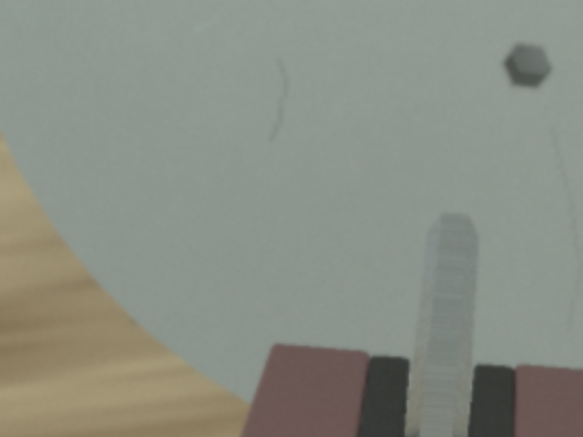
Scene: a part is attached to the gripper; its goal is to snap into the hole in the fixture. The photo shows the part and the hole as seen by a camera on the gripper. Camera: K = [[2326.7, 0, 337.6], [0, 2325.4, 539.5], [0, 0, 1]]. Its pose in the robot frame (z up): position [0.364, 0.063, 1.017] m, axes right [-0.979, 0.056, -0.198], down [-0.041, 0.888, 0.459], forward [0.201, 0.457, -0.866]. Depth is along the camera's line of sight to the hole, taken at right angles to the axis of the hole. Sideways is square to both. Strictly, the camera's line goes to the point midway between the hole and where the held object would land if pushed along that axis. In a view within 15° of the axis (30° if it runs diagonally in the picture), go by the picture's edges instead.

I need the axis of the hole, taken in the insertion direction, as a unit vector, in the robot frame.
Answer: [0.00, 0.00, -1.00]

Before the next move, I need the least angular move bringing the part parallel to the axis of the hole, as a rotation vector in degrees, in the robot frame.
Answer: [1, 7, 0]

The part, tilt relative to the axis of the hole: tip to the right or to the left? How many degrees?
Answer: 7° left

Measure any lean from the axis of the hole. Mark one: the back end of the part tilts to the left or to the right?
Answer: right

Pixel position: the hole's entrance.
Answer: (527, 67)

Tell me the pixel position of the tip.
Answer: (453, 233)

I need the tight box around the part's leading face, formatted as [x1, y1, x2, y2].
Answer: [428, 211, 477, 255]

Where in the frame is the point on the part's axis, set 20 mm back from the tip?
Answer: (443, 343)

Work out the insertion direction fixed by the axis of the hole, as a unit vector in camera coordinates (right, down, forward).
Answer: [0.20, -0.46, 0.87]

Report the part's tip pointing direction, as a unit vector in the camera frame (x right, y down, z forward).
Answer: [0.07, -0.47, 0.88]

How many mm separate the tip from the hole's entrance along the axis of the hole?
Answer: 41 mm

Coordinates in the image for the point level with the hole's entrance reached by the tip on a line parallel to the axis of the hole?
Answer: (526, 69)

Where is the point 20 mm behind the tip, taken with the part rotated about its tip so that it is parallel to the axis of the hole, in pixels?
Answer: (405, 340)

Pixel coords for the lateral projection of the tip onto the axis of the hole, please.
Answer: (453, 230)
